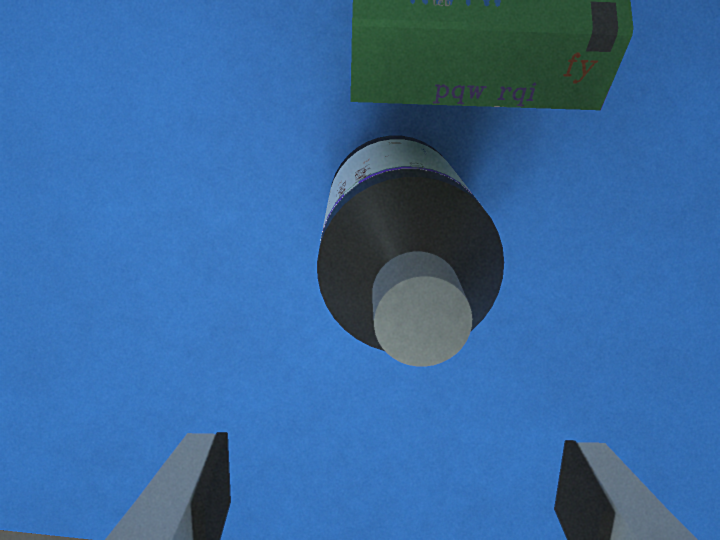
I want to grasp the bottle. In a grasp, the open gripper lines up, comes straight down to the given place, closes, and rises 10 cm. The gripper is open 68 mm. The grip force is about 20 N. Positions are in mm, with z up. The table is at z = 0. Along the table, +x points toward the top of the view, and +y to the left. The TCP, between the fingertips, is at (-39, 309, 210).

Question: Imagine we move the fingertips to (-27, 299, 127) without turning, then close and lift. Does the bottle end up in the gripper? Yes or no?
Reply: Yes

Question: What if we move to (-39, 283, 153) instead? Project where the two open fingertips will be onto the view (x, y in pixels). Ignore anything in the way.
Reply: (354, 344) and (587, 350)

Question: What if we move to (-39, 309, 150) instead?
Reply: (268, 343) and (498, 348)
